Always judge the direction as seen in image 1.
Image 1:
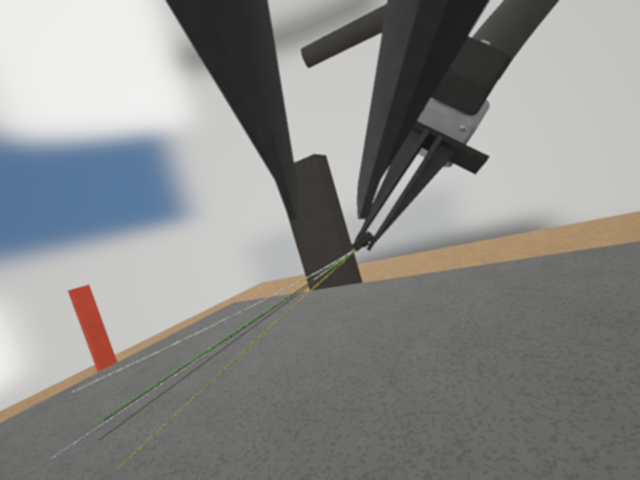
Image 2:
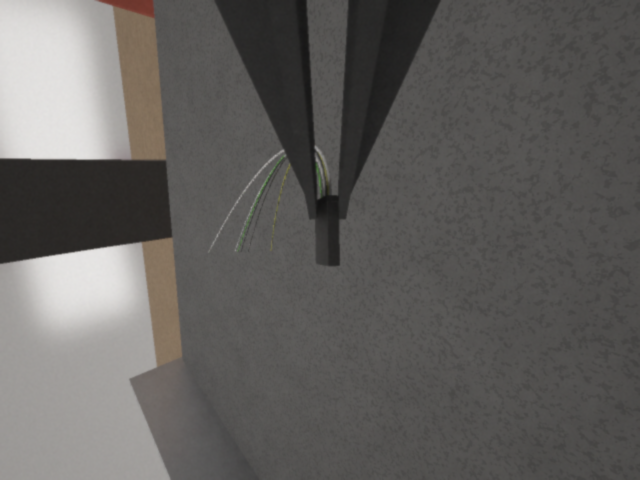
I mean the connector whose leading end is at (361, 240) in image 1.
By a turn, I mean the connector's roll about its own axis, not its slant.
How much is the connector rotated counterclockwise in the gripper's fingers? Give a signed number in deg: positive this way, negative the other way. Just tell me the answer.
-19.3
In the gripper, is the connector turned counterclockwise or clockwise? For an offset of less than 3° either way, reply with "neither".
clockwise
